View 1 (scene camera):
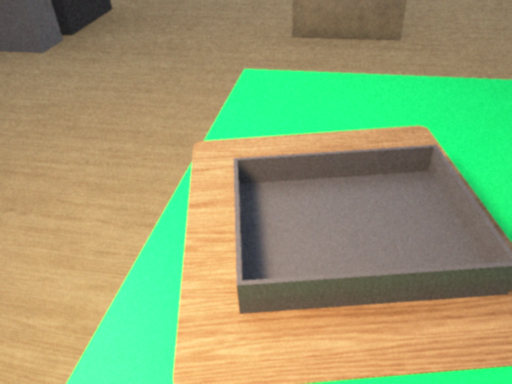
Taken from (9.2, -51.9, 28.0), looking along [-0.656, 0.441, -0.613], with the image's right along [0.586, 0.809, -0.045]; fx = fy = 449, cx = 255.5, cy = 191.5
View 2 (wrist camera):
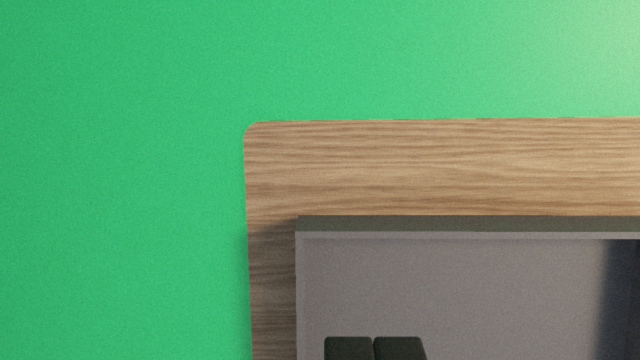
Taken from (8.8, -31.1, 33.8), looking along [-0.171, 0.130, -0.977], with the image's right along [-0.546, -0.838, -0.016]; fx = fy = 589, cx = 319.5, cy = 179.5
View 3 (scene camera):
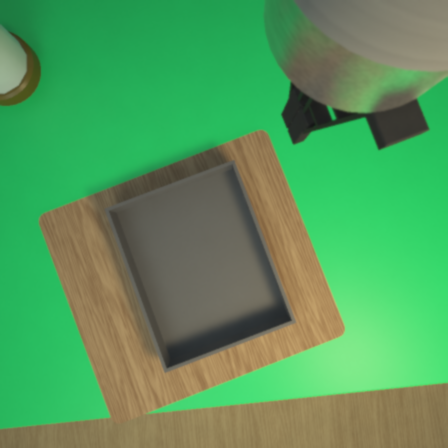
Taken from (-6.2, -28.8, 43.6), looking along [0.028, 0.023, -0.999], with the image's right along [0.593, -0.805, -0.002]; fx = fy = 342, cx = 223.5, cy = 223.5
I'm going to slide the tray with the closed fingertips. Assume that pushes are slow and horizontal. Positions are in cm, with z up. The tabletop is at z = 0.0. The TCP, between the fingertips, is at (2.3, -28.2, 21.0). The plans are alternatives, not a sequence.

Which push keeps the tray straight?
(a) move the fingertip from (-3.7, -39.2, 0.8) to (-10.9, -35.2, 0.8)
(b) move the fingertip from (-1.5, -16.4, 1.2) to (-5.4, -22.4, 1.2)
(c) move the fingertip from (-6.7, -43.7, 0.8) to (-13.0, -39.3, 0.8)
(b)
